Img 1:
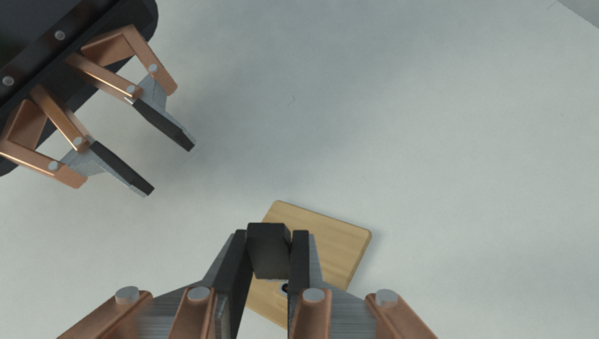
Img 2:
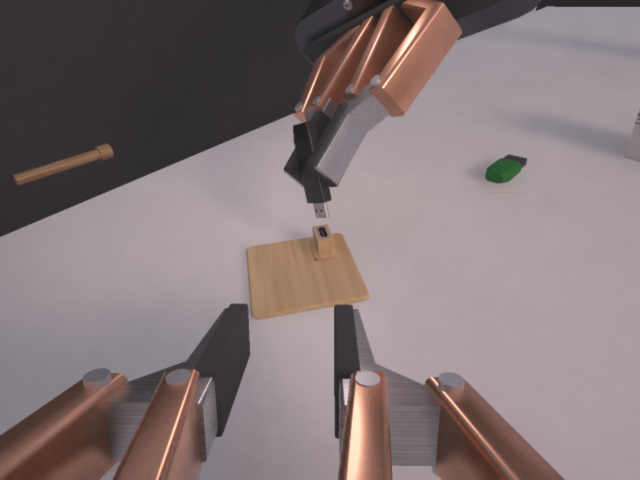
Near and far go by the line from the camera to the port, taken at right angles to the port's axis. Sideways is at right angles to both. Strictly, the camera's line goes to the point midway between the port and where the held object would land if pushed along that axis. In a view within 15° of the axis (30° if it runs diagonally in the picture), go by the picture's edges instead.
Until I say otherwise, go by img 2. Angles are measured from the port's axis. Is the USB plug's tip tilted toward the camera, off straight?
Yes.
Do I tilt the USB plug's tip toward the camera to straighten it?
No.
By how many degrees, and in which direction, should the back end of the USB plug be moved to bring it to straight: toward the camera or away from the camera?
20°, toward the camera
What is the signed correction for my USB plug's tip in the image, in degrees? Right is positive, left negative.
-8°
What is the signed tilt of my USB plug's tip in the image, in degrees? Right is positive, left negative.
8°
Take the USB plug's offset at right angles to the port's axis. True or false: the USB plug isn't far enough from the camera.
True
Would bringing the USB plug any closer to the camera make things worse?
Yes
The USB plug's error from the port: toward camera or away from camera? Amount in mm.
Toward camera, 3 mm.
